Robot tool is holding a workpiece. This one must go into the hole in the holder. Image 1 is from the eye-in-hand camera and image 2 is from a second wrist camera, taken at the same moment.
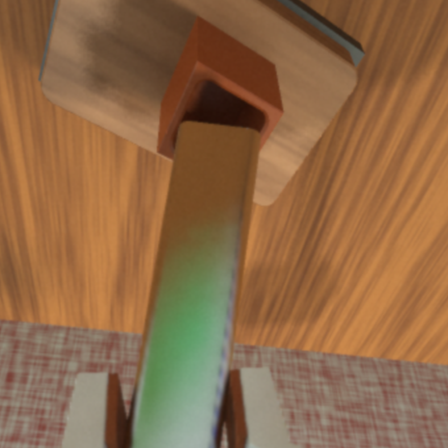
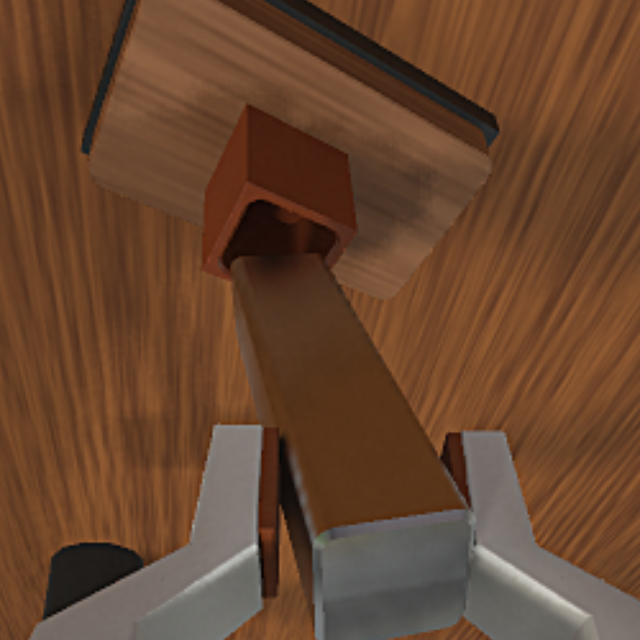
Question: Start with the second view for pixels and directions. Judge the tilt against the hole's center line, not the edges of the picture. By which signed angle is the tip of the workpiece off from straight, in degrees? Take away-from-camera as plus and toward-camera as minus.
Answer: +21°

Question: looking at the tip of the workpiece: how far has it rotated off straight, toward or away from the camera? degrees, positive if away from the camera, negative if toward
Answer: +21°

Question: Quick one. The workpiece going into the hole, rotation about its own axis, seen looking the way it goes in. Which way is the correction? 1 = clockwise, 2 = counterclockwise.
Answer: 1

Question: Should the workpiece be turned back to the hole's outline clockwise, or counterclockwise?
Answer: clockwise

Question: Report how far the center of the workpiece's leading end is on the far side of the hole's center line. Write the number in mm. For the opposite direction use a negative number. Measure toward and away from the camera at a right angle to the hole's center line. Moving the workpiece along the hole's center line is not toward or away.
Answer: 2

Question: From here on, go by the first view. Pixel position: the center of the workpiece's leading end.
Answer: (219, 152)

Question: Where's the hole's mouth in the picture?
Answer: (218, 133)

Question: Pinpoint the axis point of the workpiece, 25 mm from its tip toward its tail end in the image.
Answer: (208, 227)

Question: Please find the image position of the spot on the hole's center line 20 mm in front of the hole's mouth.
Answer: (219, 169)

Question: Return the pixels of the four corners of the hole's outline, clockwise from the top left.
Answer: (201, 77), (270, 117), (232, 181), (168, 149)

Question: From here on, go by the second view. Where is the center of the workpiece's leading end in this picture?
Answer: (280, 299)

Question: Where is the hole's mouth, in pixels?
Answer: (278, 252)

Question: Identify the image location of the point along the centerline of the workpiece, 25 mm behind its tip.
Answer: (298, 343)

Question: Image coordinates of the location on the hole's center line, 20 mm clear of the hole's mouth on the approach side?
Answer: (281, 307)

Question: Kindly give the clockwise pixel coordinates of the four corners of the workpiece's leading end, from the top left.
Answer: (233, 259), (321, 255), (323, 335), (241, 342)

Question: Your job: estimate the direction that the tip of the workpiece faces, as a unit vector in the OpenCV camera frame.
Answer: [-0.29, -0.58, 0.76]

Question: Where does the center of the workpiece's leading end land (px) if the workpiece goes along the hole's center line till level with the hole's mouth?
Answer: (278, 259)

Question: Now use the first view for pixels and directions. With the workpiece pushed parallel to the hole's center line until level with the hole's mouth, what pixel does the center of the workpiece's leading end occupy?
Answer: (218, 126)

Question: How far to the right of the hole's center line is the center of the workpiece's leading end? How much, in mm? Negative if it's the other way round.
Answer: 0
